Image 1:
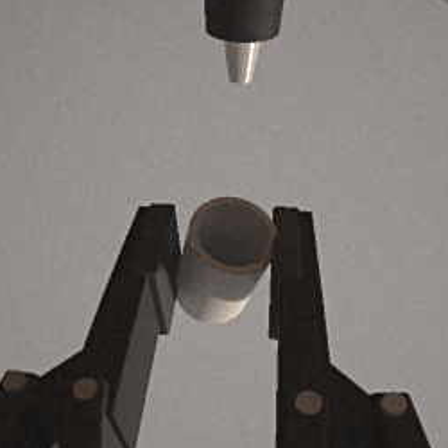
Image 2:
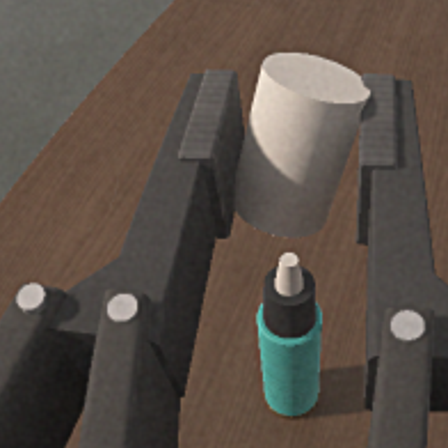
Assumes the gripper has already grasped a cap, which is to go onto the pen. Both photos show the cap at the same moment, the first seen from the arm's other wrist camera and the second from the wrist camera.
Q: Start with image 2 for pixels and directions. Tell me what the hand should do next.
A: Swing the cap's back end 14° left and 12° toward the camera, pivoting on its leading end. Shift the cap 2.0 mm right and 11.6 mm away from the camera. Then push it straight on.
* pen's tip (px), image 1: (240, 78)
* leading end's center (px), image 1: (234, 233)
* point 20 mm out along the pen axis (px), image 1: (236, 157)
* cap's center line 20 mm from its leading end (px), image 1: (218, 272)
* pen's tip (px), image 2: (288, 259)
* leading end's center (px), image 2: (279, 206)
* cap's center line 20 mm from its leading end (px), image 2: (302, 124)
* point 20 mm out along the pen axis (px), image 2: (288, 207)
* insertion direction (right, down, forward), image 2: [-0.07, 0.74, 0.67]
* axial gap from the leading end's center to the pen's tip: 33.0 mm
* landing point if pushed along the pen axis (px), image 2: (281, 296)
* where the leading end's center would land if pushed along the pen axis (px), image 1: (238, 106)
